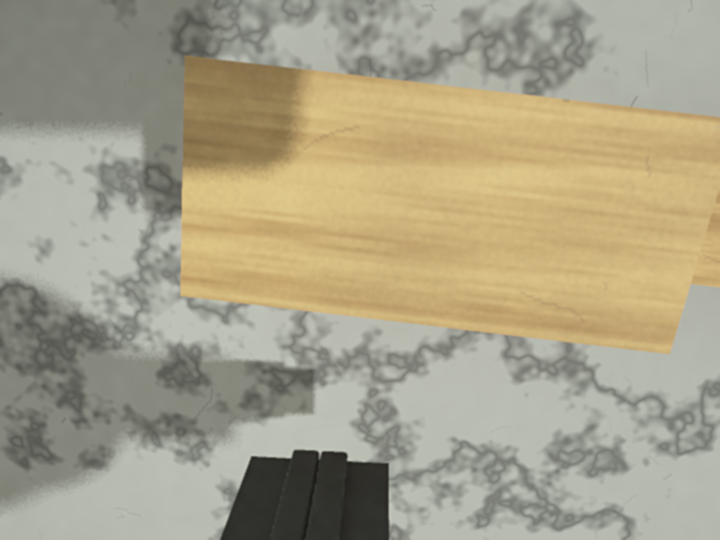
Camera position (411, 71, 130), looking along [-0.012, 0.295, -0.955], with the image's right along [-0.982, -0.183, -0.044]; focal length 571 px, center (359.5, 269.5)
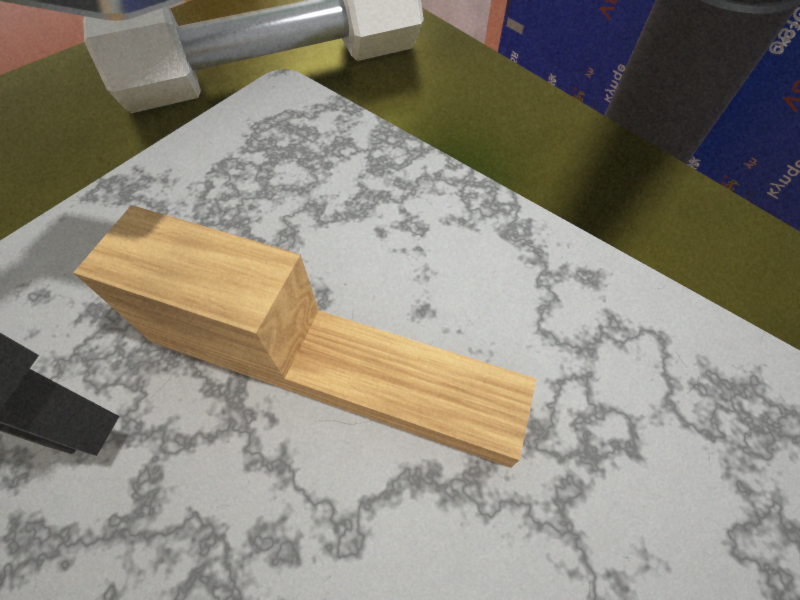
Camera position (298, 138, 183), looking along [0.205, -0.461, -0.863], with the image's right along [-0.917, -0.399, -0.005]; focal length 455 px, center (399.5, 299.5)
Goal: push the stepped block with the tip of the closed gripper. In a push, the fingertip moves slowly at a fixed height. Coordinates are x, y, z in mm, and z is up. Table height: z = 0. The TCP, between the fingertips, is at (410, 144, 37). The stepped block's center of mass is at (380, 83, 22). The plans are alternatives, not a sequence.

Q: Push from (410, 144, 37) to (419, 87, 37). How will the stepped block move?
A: It slides, and turns clockwise by about 15° (seen from above).

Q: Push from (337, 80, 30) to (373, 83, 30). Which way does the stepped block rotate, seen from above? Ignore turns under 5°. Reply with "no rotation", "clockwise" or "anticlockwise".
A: no rotation

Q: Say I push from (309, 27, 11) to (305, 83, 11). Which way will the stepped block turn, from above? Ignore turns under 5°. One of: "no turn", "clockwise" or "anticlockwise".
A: clockwise

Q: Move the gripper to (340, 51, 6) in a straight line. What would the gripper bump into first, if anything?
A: The stepped block
